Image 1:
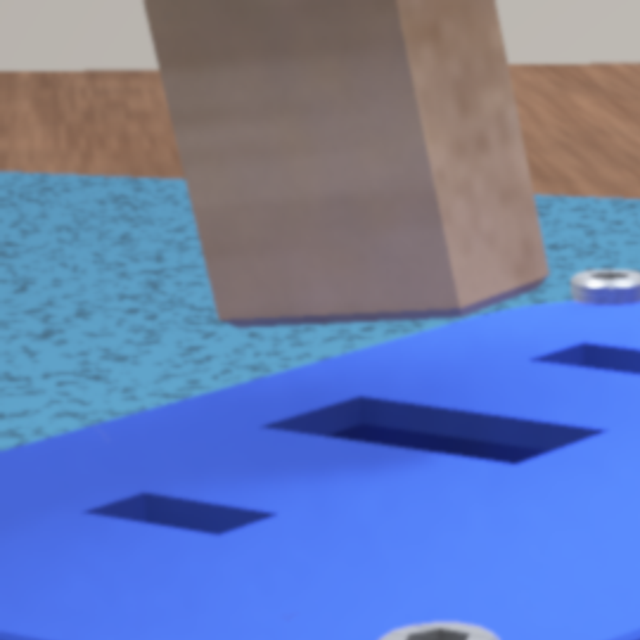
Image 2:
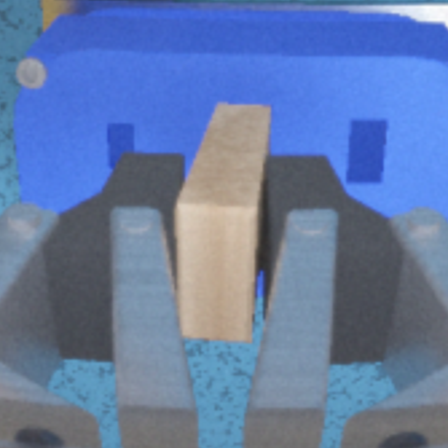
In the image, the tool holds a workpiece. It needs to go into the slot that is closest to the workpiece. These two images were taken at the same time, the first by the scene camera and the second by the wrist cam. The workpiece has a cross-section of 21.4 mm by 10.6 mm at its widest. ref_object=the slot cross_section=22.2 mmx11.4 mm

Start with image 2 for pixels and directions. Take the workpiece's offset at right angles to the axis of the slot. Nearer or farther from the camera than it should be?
nearer
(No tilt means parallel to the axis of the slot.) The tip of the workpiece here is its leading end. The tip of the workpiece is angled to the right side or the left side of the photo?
It is angled to the right side.
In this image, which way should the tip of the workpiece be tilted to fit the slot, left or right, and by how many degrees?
Left, 3 degrees
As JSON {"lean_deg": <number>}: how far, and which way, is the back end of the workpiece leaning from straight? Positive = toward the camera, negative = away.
{"lean_deg": 8}
